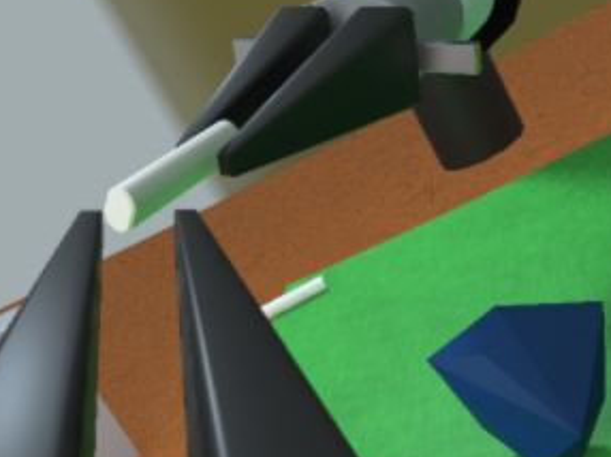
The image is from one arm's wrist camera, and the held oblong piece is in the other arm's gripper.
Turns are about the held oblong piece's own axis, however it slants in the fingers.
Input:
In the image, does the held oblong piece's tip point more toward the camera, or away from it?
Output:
Toward
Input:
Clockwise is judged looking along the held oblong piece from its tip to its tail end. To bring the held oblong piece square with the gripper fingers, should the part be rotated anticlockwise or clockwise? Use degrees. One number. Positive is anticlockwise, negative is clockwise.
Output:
+26
